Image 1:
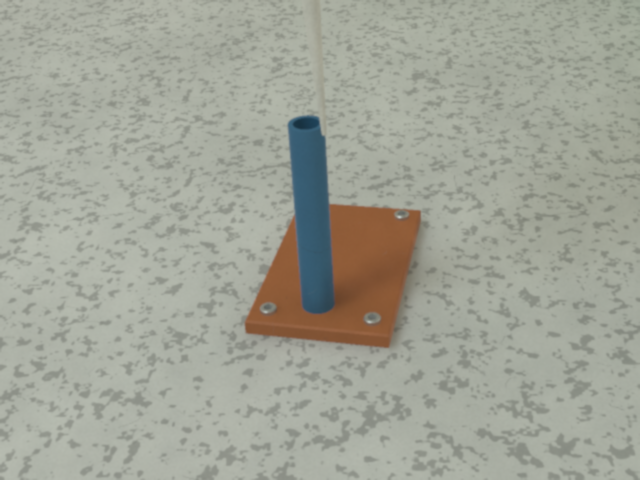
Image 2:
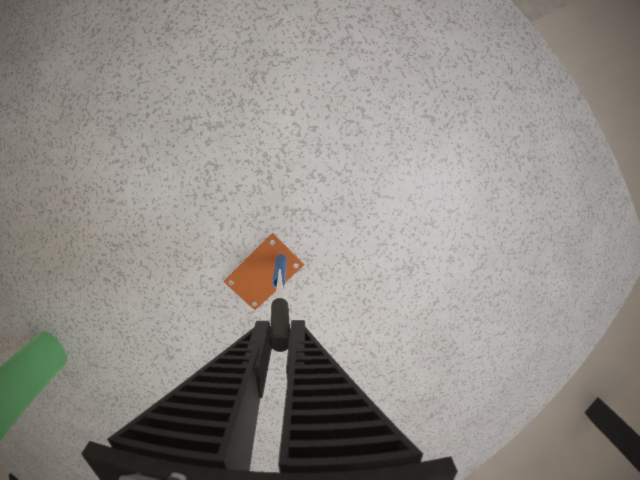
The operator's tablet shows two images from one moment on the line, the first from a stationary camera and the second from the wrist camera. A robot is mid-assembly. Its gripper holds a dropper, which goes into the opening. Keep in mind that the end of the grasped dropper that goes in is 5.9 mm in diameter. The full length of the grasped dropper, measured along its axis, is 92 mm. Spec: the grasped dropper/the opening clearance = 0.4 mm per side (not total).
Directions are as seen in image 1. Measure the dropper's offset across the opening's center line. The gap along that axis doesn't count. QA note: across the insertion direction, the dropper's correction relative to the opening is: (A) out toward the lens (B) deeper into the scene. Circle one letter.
B
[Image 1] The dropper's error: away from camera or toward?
Toward the camera.
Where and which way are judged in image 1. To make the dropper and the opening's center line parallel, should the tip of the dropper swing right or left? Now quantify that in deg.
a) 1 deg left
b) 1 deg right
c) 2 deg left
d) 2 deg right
c
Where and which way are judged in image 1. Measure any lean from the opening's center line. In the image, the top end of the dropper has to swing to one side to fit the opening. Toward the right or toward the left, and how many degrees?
Toward the right, 2°
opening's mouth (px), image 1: [306, 123]
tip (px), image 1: [324, 134]
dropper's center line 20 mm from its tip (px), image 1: [316, 56]
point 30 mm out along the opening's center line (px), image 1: [298, 6]
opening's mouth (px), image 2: [278, 282]
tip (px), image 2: [279, 269]
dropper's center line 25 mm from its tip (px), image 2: [279, 283]
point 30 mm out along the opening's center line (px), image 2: [276, 300]
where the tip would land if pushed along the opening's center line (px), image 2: [279, 269]
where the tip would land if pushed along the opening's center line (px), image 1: [324, 139]
